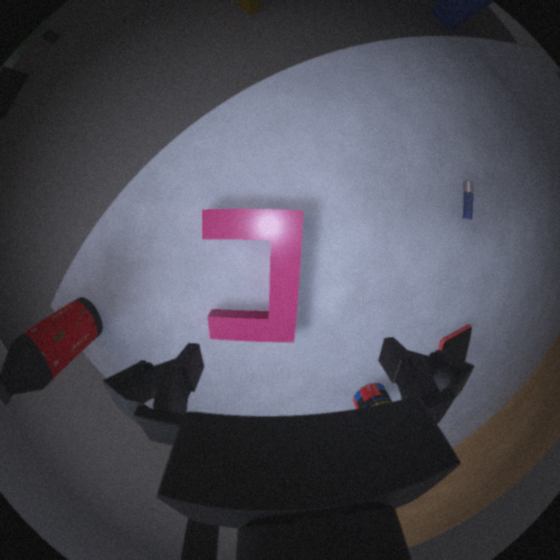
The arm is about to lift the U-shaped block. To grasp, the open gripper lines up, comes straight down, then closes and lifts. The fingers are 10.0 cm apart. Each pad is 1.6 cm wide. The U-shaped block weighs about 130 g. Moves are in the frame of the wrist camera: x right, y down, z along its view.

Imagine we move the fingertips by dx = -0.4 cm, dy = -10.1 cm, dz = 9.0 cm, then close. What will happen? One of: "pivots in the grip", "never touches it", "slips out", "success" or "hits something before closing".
hits something before closing

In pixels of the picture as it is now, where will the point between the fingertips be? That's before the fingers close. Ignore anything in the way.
(283, 216)

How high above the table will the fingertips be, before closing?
0.8 cm
